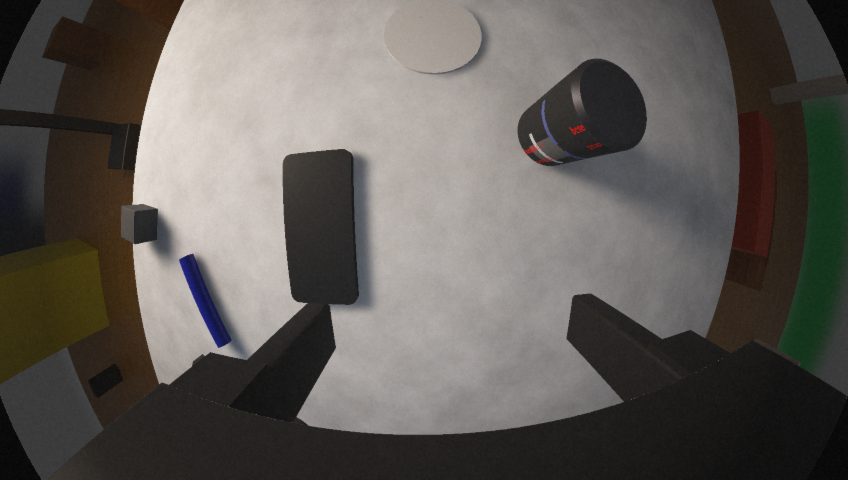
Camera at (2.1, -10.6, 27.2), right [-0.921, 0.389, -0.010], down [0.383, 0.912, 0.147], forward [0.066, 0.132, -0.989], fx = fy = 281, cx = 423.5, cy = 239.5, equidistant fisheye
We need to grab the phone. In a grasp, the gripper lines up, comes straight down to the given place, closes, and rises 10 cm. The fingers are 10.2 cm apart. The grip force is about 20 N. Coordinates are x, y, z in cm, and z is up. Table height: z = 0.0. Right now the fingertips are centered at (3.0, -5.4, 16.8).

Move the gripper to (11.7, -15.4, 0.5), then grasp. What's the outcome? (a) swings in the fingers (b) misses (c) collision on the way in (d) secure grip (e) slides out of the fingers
d

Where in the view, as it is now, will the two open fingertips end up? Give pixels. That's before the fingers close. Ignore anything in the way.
(275, 197) and (367, 190)

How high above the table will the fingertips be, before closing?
0.5 cm

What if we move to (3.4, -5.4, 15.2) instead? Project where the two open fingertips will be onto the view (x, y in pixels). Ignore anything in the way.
(337, 314) and (548, 308)

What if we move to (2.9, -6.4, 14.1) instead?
(343, 287) and (544, 281)

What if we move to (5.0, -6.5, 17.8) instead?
(275, 329) and (530, 329)

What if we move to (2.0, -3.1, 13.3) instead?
(387, 328) and (564, 318)

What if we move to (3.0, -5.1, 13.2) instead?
(355, 303) and (541, 297)

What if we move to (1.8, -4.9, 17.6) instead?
(359, 336) and (601, 321)

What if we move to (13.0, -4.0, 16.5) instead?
(217, 384) and (377, 411)

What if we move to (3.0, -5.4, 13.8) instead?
(351, 302) and (544, 296)
